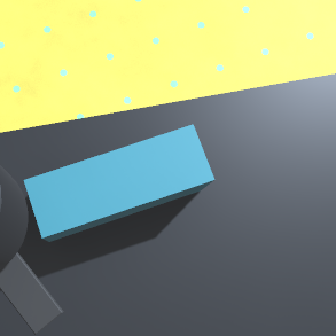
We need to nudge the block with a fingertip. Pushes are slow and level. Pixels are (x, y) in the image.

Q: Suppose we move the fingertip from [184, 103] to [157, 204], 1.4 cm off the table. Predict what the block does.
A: It slides, and turns clockwise by about 45° (seen from above).
